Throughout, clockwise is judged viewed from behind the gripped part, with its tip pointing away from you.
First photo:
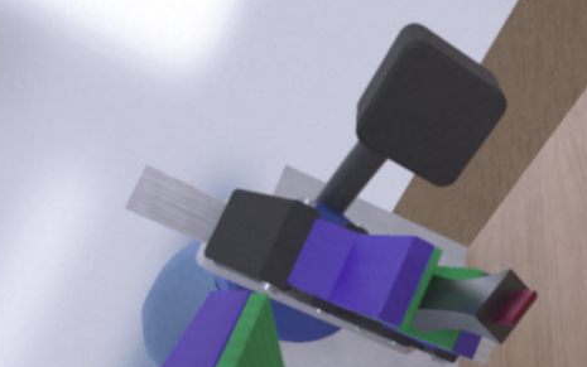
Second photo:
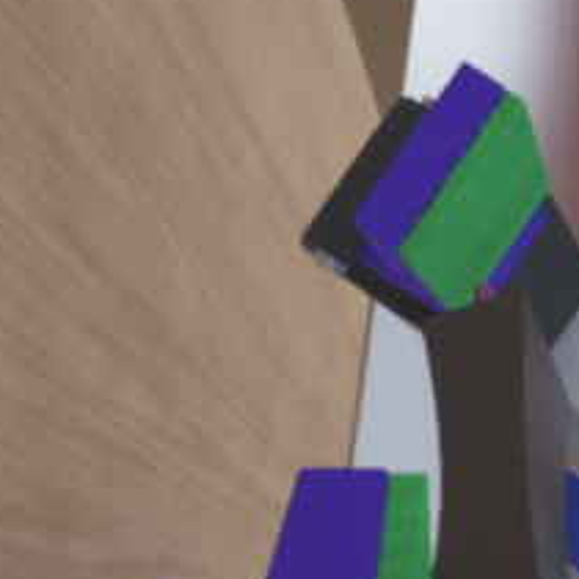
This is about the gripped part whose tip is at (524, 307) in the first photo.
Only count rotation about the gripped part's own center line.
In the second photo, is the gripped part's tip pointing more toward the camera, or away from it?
Away
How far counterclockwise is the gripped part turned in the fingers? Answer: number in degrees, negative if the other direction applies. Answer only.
+19
